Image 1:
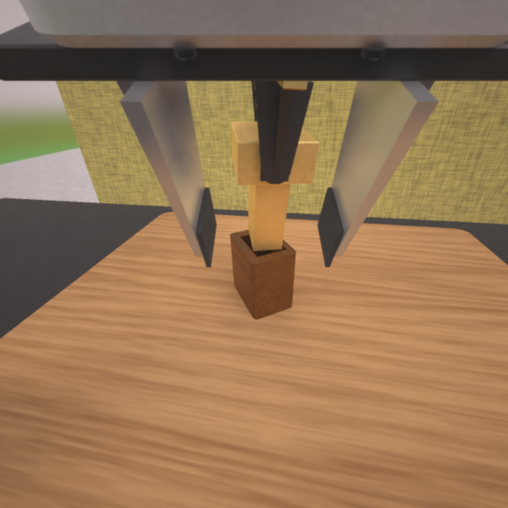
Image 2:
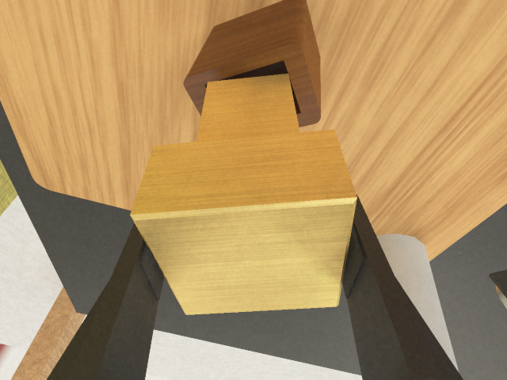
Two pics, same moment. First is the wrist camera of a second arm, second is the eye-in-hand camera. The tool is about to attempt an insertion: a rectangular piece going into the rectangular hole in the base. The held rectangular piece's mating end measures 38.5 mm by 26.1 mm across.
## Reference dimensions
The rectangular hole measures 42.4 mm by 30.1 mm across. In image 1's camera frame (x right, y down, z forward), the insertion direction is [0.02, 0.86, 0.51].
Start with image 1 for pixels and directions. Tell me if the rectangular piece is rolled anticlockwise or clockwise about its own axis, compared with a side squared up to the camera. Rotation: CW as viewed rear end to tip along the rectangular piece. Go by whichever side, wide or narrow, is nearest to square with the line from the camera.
anticlockwise

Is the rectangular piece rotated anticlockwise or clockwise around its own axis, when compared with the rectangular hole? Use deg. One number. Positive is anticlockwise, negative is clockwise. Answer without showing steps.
-15

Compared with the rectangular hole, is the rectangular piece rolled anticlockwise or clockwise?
clockwise

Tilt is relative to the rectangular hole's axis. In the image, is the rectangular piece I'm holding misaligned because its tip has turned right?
No

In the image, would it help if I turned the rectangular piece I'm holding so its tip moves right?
Yes

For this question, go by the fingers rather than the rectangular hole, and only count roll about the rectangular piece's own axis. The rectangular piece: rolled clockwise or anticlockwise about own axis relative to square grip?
anticlockwise

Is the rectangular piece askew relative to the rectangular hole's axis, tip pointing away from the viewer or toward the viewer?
away

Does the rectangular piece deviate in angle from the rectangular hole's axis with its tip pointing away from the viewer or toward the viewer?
away
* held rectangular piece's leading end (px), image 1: (263, 237)
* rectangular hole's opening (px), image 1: (262, 242)
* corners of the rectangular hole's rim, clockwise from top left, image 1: (240, 236), (266, 230), (286, 249), (257, 257)
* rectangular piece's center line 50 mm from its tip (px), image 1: (267, 189)
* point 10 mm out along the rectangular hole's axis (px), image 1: (262, 233)
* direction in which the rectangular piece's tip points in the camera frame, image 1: [-0.04, 0.77, 0.63]
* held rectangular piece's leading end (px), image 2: (250, 102)
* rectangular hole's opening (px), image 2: (253, 99)
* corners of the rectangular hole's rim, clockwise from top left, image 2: (204, 84), (283, 60), (301, 113), (228, 130)
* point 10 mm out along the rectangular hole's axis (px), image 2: (250, 110)
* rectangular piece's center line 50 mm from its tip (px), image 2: (251, 167)
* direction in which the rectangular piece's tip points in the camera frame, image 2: [-0.01, -0.69, 0.72]
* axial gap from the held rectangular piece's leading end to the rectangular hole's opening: 5.6 mm
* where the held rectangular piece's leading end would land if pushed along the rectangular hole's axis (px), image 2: (252, 96)
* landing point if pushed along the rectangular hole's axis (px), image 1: (264, 242)

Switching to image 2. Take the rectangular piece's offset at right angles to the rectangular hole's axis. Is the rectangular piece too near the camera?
Yes

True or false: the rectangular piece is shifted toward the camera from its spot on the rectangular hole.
True
